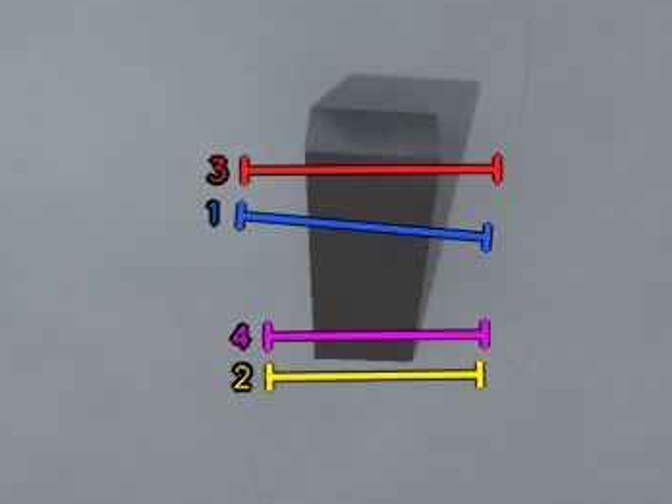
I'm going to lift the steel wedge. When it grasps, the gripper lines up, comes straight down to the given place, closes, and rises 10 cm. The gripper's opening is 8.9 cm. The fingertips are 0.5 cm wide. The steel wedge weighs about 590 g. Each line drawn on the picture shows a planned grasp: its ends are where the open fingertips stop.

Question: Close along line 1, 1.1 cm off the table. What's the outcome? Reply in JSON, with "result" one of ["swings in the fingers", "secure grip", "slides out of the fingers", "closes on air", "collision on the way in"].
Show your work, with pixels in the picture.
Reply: Open fingertips: [240, 215] and [487, 237]
Way in: clear.
The fingers overlap it by 1.0 cm from their tips.
Width at the pads: 4.2 cm
Once gripped, the pads press on it head-on.
Weight: about 590 g
Center of mass: [369, 228], 0.1 cm horizontally from the middle of where it's gripped
The pads can hold that.
Answer: {"result": "secure grip"}
